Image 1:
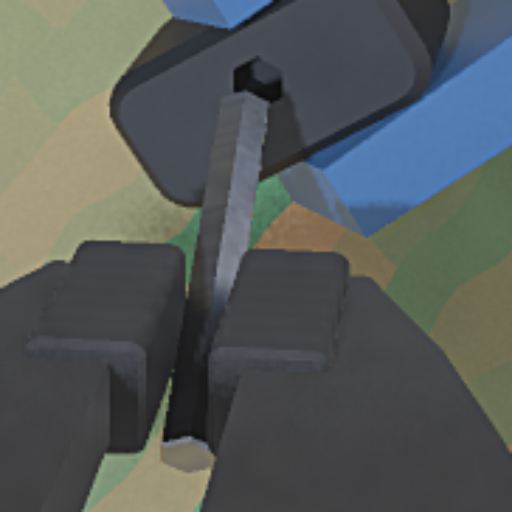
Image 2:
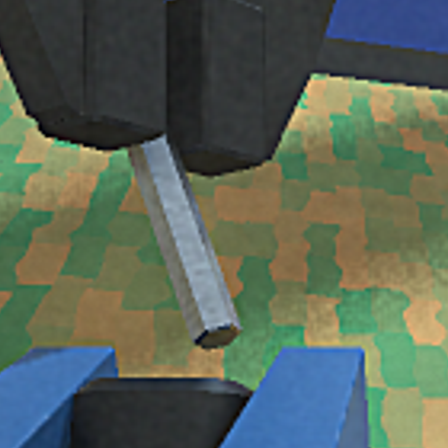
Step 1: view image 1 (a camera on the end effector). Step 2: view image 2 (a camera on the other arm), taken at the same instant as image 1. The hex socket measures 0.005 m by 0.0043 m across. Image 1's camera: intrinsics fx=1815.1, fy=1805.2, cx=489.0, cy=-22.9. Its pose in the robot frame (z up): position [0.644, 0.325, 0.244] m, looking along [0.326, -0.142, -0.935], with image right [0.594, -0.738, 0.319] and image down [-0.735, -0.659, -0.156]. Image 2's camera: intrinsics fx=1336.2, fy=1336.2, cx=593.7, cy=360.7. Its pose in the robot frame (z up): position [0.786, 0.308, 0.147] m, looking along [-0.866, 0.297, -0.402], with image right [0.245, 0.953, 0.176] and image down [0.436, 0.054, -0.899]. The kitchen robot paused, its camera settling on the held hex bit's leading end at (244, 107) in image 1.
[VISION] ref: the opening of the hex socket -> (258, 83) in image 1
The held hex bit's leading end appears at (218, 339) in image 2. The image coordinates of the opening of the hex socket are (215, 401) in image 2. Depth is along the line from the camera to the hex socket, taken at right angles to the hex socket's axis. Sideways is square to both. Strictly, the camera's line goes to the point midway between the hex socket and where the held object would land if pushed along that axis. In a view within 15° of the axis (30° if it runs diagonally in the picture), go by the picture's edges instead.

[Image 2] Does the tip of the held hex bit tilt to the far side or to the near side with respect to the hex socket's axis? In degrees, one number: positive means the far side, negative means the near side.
-16
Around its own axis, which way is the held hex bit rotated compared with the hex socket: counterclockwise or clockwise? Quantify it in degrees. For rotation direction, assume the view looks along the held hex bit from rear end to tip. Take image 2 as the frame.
clockwise, 10 degrees
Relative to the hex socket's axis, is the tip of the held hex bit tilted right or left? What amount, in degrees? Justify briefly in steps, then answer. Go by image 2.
Tip at (218, 339)
20 mm back along its center line: (154, 156)
If it were straight, that would be at (229, 126)
The difference has a component of 74.8 px left
At about 11.26 px/mm, that's 74.8 / 11.26 = 6.6 mm
Its rear end leans asin(6.6 / 20) = 19° that way, so its tip points right
Answer: right, 19 degrees
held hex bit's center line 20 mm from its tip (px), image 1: (213, 298)
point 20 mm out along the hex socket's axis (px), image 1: (203, 177)
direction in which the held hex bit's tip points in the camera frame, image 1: [0.02, -0.67, 0.74]
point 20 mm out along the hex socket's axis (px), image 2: (226, 185)
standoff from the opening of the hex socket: 5.6 mm
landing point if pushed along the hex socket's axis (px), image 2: (215, 401)
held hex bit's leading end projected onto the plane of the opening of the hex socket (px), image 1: (258, 83)
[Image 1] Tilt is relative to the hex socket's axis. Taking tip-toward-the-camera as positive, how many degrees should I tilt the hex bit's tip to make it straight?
-20 degrees
